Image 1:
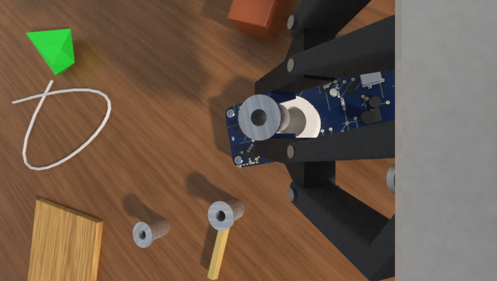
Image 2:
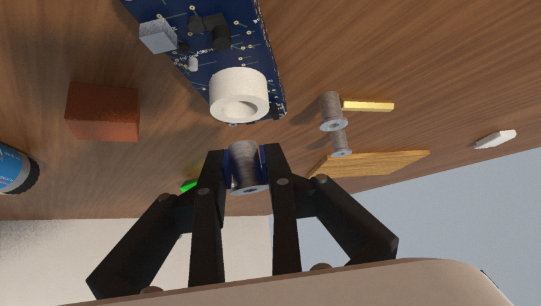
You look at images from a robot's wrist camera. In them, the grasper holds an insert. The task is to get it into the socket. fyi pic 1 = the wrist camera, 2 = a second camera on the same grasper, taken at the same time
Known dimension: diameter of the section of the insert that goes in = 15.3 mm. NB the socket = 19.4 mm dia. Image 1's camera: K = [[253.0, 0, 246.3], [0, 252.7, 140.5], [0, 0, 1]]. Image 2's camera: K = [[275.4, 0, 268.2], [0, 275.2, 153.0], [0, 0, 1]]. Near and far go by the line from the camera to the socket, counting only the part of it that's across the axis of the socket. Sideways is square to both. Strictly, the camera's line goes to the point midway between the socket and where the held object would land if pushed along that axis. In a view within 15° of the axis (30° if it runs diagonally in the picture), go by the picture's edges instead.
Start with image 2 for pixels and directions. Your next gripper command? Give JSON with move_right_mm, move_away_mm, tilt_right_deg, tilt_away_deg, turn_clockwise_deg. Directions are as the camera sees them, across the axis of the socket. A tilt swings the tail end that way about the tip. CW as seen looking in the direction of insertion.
{"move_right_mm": 0.3, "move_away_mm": -3.0, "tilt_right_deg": -6, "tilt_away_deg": -2, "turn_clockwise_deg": 0}

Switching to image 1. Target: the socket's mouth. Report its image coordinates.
(289, 122)

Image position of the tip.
(275, 117)

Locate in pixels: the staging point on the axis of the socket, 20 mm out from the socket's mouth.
(281, 118)

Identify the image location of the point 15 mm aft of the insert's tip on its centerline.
(266, 117)

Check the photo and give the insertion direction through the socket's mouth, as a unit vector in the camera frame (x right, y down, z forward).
[0.39, 0.03, 0.92]

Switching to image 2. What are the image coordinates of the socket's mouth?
(240, 110)

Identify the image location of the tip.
(242, 145)

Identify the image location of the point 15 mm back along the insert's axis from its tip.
(247, 172)

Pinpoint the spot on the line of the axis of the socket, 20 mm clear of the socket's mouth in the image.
(242, 144)

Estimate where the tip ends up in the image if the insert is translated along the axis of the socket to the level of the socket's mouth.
(239, 112)

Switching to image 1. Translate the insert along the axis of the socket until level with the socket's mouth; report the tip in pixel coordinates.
(285, 121)
